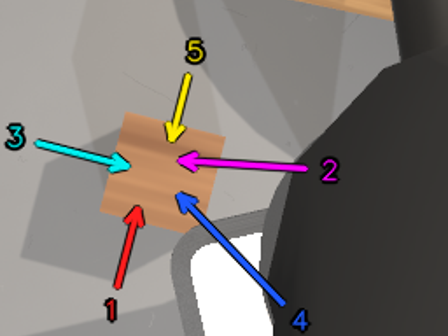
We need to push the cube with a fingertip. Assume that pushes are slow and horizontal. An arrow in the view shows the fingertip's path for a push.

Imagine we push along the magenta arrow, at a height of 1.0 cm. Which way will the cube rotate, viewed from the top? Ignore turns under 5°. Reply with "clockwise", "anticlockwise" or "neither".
anticlockwise

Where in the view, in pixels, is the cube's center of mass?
[164, 176]

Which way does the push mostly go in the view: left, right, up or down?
left

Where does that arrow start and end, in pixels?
From [305, 168] to [181, 160]
